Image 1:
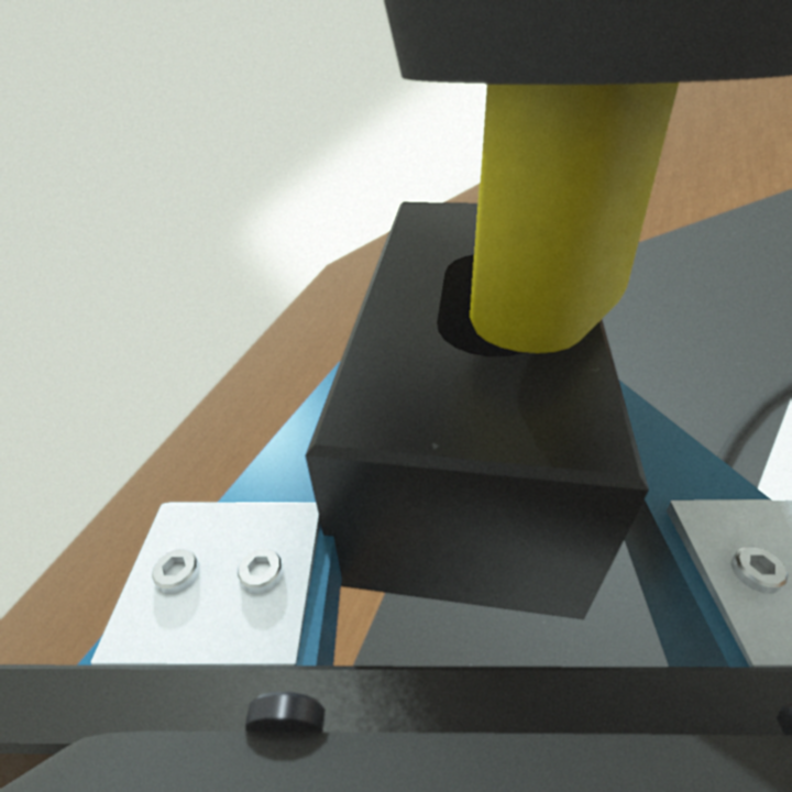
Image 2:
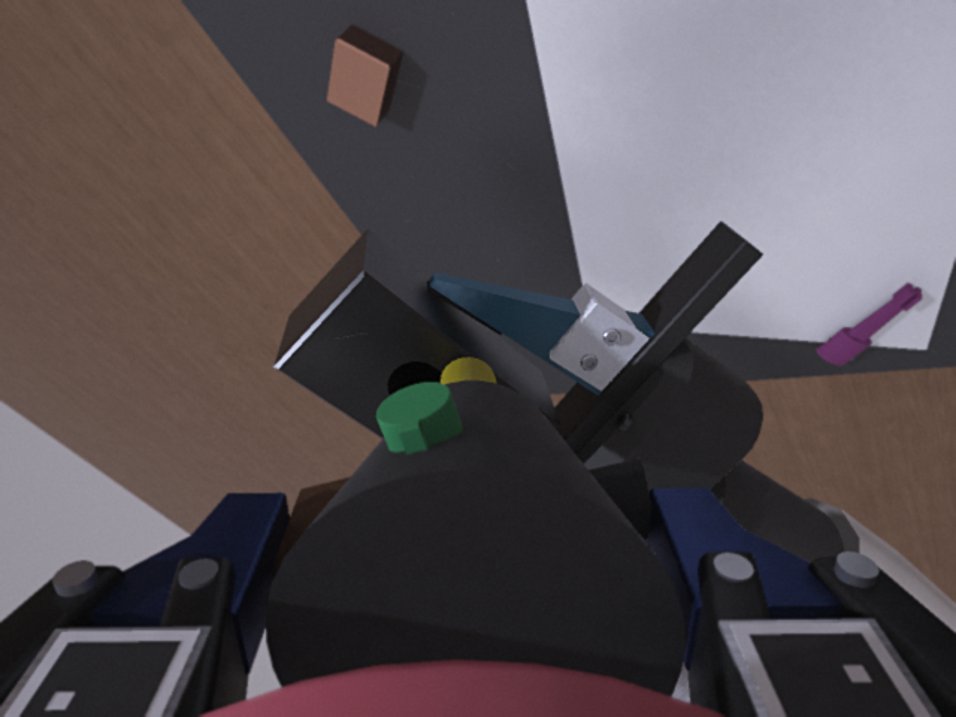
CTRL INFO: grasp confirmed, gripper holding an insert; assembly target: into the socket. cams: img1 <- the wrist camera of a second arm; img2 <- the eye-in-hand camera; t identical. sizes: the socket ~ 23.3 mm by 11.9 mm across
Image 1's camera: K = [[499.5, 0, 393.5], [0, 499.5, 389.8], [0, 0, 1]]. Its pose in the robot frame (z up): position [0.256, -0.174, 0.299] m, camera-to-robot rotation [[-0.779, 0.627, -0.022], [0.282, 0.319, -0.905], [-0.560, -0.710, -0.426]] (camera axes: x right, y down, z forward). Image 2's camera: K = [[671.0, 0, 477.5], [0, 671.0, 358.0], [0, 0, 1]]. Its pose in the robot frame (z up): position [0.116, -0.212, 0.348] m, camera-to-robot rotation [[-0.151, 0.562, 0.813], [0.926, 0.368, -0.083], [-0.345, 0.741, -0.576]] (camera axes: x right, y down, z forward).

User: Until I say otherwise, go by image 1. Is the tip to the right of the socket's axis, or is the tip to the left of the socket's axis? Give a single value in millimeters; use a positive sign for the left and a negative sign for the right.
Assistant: -7
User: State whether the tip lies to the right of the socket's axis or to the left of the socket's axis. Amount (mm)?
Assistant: 7 mm right
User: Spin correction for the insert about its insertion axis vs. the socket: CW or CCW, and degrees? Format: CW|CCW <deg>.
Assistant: CCW 30
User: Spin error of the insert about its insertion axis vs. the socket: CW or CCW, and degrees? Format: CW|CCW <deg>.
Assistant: CW 30
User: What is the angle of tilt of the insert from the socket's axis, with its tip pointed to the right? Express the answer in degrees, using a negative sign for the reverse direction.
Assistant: 1
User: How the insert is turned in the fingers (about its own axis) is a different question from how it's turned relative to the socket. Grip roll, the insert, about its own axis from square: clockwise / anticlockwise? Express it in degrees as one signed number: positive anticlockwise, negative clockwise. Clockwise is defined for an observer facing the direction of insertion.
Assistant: 15
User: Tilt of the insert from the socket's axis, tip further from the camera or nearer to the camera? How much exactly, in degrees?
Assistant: 7 degrees nearer
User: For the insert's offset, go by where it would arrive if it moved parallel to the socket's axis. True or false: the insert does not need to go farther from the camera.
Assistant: False
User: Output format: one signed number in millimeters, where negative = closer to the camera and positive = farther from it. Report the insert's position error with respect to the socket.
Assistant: -5
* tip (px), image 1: (550, 307)
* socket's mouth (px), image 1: (490, 297)
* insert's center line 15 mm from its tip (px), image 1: (575, 155)
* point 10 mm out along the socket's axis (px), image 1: (499, 216)
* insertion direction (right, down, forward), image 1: [0.03, 0.75, 0.67]
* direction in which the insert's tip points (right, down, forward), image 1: [0.02, 0.83, 0.56]
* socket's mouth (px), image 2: (436, 400)
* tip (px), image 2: (475, 402)
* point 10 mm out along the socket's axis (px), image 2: (438, 428)
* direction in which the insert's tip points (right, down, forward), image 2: [-0.01, -0.44, 0.90]
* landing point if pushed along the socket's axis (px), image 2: (474, 395)
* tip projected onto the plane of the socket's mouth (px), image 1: (546, 326)
